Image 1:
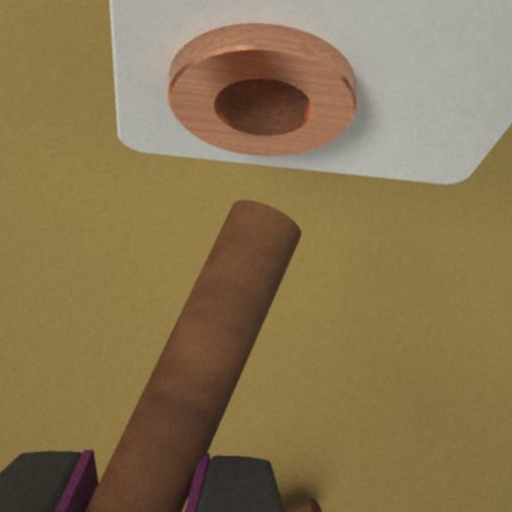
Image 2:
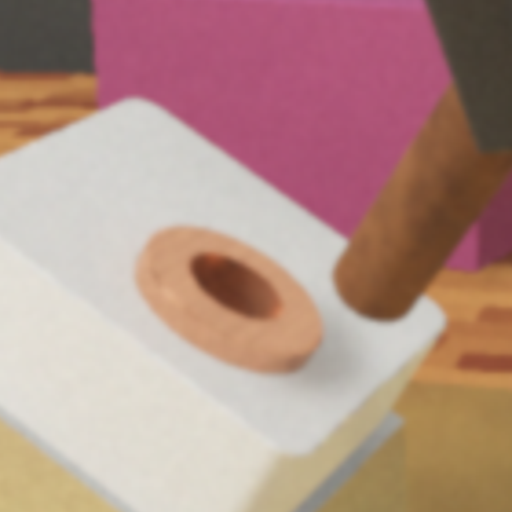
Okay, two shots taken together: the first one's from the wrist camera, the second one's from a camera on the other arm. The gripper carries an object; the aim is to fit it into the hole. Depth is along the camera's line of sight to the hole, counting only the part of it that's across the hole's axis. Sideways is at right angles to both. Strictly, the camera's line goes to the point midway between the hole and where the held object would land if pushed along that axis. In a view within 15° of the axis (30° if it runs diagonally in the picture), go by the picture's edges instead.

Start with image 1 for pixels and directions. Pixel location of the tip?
[266, 221]
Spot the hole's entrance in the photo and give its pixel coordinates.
[263, 108]
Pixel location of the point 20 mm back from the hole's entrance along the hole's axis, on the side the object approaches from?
[261, 243]
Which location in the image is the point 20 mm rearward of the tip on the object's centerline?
[211, 341]
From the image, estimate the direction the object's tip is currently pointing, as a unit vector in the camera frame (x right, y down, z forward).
[0.33, -0.87, 0.36]
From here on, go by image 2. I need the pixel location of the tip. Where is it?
[373, 286]
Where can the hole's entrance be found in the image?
[236, 286]
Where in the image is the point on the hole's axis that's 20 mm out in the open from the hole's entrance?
[312, 159]
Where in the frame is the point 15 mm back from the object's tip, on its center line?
[423, 212]
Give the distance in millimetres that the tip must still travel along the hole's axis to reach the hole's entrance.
9.8 mm
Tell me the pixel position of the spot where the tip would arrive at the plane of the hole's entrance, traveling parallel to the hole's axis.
[335, 346]
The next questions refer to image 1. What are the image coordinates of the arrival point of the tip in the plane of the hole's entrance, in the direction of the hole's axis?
[267, 163]
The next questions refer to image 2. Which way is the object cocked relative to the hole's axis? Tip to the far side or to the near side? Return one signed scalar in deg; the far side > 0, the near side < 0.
22
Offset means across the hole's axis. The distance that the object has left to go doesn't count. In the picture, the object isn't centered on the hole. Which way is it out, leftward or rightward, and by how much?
Rightward, 14.3 mm
